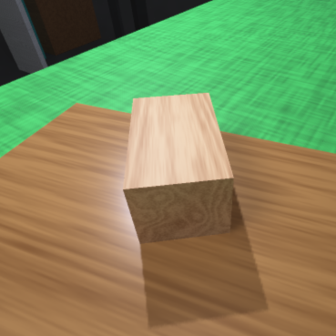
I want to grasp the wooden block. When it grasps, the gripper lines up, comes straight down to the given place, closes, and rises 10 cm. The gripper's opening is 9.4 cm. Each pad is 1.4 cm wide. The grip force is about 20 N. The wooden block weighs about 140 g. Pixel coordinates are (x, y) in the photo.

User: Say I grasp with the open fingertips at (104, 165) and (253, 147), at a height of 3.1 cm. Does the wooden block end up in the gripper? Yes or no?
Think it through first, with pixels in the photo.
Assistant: Way in: clear.
The fingers overlap it by 1.6 cm from their tips.
Width at the pads: 5.4 cm
Once gripped, the pads press on it head-on.
Weight: about 140 g
Center of mass: (177, 160), 0.5 cm horizontally from the middle of where it's gripped
The pads can hold that.
Answer: Yes
